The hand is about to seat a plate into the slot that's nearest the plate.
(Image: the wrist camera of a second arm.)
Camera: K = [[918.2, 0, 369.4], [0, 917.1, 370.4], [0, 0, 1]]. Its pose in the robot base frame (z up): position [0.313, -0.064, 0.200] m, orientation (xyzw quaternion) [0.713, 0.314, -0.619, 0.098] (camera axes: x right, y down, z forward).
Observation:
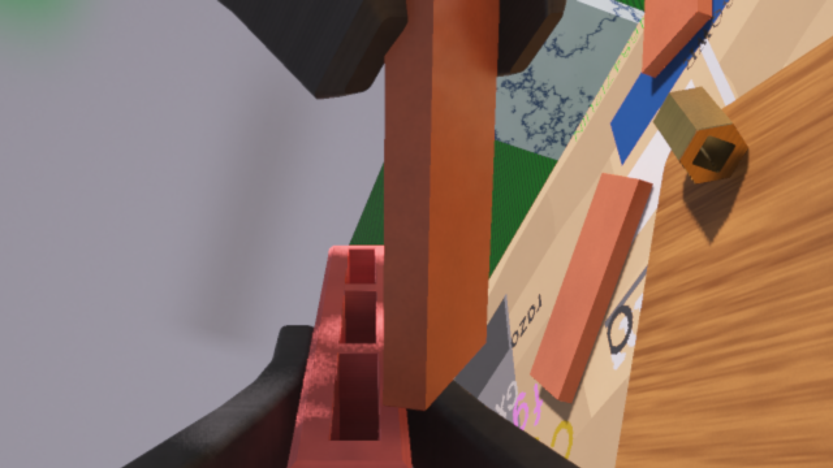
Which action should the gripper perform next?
Swing the plate's back end 3° toward the viewer, pivoting on its tip. Turn it 20° anticlockwise, as seen from its back end. Move the plate 12.3 mm to the left and 1.0 mm toward the viewer. Then slide it straight in.
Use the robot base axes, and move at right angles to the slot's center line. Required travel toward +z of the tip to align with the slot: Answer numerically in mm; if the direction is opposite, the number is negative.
11.7
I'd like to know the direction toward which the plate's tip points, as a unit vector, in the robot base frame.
[0.30, -0.91, -0.30]
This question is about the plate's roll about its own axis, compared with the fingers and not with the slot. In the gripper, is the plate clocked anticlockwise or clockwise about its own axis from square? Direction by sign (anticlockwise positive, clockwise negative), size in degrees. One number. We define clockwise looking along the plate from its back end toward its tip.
17
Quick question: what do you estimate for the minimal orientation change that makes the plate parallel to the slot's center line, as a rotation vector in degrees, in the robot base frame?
[0, 1, -2]
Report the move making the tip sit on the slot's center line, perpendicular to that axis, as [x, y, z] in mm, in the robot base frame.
[0.2, -3.9, 11.7]
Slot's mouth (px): [356, 391]
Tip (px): [440, 371]
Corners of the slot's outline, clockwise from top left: [338, 352], [377, 352], [379, 440], [330, 440]
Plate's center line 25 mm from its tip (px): [444, 200]
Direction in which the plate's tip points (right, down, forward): [0.00, 0.95, 0.30]
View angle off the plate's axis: 73°
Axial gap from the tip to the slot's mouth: 2.8 mm
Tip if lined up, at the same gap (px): [356, 373]
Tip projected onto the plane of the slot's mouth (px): [439, 389]
